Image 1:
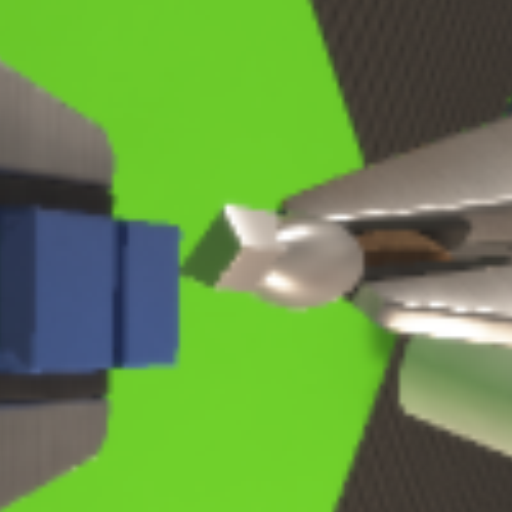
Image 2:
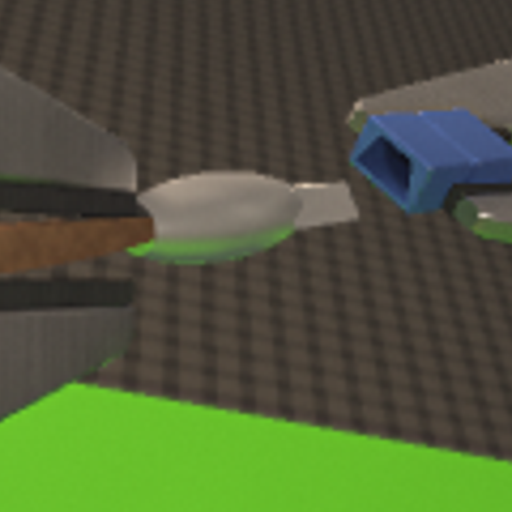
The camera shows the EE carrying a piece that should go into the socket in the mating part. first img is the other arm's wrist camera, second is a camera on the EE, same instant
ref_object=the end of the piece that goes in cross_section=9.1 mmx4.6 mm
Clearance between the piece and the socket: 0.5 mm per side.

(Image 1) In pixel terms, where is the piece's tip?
(214, 253)
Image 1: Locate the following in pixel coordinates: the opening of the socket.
(142, 294)
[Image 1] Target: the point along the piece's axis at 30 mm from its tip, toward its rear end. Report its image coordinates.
(337, 265)
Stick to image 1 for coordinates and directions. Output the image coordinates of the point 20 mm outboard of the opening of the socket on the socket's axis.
(245, 298)
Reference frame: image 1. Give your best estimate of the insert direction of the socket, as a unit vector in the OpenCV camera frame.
[-0.26, 0.04, -0.96]
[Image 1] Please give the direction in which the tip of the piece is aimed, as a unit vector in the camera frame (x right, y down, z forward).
[-0.26, 0.04, -0.96]
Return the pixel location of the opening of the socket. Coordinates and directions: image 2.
(388, 165)
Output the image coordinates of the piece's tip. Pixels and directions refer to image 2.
(332, 200)
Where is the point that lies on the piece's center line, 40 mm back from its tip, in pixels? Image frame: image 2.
(65, 238)
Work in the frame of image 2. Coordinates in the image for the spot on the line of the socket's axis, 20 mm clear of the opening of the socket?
(285, 176)
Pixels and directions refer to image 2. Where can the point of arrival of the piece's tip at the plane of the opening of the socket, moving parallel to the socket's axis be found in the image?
(407, 190)
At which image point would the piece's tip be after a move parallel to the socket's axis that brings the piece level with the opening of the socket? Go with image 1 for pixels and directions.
(133, 246)
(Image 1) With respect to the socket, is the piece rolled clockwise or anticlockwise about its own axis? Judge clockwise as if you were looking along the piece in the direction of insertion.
anticlockwise
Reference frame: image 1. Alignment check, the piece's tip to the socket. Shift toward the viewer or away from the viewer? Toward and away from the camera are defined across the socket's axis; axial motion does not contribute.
toward
